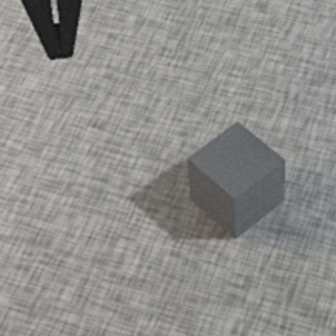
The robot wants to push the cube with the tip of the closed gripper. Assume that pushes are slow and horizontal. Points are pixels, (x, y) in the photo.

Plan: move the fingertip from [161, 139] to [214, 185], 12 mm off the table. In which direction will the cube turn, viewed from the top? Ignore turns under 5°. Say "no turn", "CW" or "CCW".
CCW
